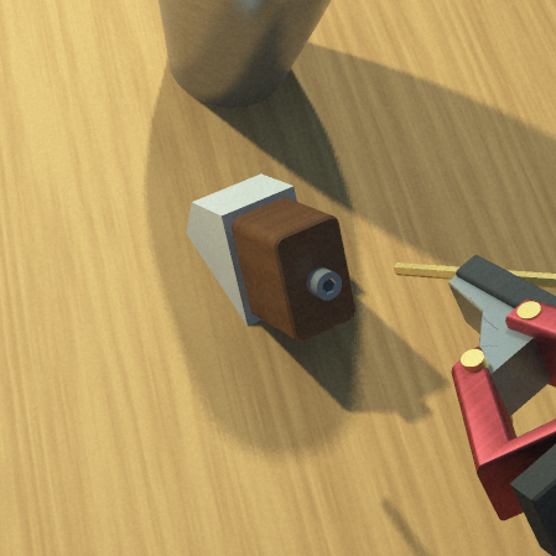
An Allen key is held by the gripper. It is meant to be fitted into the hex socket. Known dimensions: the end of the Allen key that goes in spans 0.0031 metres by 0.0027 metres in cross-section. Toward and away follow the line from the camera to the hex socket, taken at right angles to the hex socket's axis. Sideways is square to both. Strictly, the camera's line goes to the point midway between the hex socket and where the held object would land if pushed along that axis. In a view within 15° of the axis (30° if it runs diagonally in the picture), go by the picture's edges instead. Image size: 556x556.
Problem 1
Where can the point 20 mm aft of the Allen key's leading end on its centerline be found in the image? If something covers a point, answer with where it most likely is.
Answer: [469, 274]

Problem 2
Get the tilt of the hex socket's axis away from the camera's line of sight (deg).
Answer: 38

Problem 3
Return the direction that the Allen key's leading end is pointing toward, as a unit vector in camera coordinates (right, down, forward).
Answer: [-0.60, -0.05, 0.80]

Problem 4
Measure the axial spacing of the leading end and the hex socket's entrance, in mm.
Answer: 18

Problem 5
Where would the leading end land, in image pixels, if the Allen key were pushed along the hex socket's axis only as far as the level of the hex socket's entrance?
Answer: [354, 250]

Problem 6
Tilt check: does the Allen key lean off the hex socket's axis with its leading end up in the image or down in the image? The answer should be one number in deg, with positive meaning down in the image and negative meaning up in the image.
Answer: 15

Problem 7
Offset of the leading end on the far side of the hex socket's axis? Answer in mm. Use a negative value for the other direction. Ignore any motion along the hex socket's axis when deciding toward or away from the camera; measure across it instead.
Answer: 2

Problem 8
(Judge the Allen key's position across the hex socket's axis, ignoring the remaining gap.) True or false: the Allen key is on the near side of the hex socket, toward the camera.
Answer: False

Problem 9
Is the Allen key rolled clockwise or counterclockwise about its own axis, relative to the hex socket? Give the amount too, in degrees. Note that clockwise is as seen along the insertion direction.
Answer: Can't tell exactly from this view: probably between 9° counterclockwise and 38° counterclockwise. A closer look or another angle would help.

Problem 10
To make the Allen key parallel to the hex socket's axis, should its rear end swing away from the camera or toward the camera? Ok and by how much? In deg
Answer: 9° toward

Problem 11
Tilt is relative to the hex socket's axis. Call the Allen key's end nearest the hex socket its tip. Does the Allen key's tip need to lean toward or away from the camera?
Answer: It needs to lean away from the camera.
